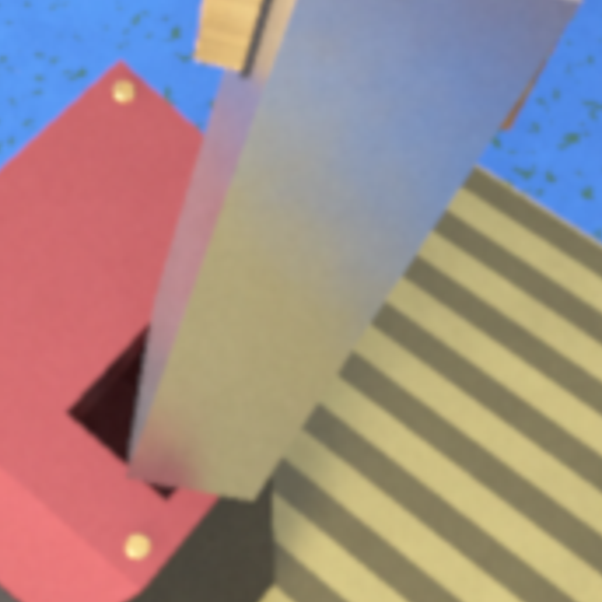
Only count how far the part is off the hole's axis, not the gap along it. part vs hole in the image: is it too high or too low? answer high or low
low
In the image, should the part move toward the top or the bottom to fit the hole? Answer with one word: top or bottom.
top
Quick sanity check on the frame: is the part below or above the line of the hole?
Below
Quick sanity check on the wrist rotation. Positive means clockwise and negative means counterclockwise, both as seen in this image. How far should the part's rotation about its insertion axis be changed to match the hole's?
30°
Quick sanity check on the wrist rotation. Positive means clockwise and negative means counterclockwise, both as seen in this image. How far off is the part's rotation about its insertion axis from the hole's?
-30°
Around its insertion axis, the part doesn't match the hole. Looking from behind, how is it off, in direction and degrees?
Counter-clockwise by 30°
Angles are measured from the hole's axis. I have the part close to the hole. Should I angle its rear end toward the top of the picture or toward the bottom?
Bottom
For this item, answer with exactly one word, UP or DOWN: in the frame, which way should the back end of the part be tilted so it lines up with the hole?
DOWN
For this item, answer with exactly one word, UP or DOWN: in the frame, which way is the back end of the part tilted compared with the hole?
UP
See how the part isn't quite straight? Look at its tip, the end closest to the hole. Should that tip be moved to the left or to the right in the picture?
Left
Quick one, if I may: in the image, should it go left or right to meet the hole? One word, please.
left
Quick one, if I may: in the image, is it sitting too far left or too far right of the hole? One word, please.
right
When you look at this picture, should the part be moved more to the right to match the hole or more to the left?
left
